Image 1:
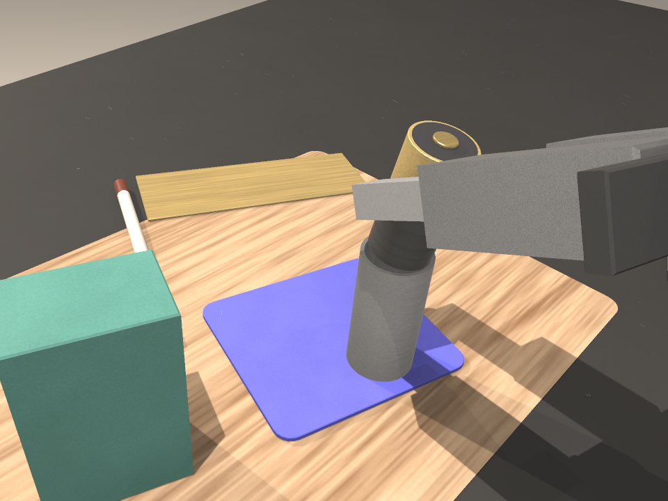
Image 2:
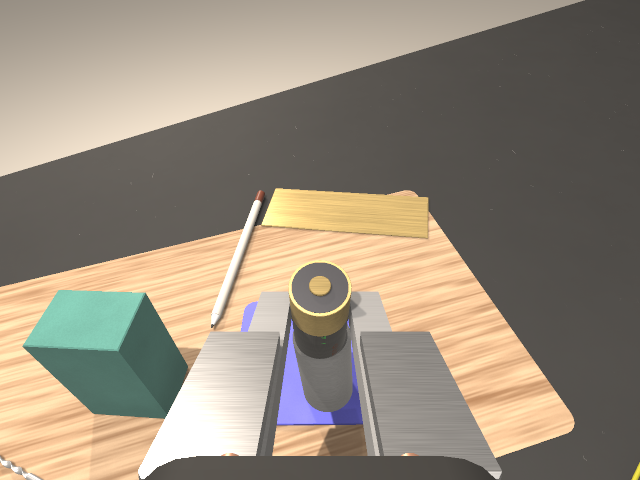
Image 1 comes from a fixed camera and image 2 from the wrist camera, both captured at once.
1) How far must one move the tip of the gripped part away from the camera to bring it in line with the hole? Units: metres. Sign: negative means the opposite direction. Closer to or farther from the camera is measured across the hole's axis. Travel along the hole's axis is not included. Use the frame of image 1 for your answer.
0.0012

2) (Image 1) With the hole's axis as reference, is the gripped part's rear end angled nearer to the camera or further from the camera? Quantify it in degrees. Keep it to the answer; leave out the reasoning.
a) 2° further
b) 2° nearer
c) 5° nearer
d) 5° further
c

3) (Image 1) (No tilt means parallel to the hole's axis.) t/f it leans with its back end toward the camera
true

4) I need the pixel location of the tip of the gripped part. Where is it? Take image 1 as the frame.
(399, 247)

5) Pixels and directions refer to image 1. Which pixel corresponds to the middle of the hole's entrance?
(397, 252)

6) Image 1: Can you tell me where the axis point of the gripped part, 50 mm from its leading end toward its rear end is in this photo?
(445, 141)

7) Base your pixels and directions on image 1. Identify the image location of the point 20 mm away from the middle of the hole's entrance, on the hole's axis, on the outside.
(405, 209)

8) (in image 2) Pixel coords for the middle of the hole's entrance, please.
(321, 335)

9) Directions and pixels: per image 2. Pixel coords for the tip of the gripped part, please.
(320, 333)

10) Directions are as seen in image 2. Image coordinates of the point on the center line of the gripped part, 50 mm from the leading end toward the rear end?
(320, 286)

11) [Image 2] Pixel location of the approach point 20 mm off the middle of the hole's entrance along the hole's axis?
(318, 312)

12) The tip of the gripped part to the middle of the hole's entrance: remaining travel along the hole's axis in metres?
0.0034 m

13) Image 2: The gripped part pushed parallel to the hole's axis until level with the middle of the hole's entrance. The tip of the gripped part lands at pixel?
(320, 337)

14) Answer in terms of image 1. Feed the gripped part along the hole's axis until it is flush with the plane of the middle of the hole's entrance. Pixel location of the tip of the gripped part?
(398, 254)
